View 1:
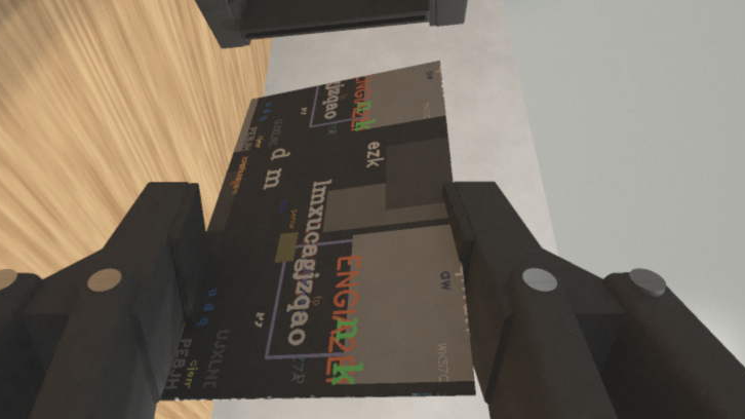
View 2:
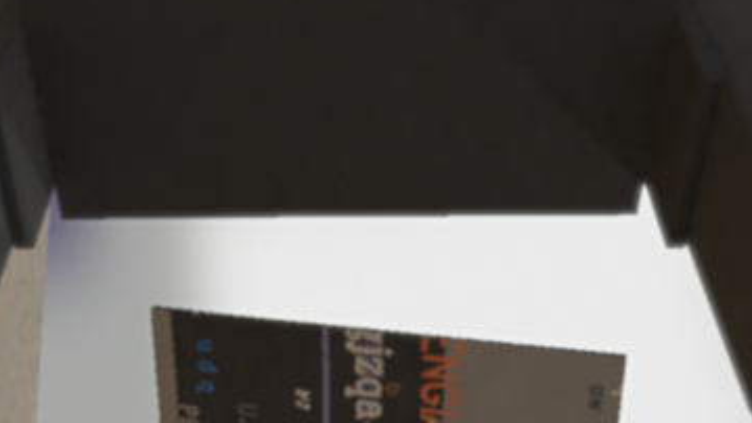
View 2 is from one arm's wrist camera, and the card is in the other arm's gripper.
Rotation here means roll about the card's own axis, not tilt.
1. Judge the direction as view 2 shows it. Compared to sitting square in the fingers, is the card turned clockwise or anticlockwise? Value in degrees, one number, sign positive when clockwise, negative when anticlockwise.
18

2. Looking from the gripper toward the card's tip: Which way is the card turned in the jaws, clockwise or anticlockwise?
Anticlockwise

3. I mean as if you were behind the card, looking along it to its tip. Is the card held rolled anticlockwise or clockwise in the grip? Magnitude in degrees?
18° anticlockwise

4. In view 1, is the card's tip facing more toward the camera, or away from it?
Away

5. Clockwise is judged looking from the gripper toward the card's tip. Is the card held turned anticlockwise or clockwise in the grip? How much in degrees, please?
18° anticlockwise
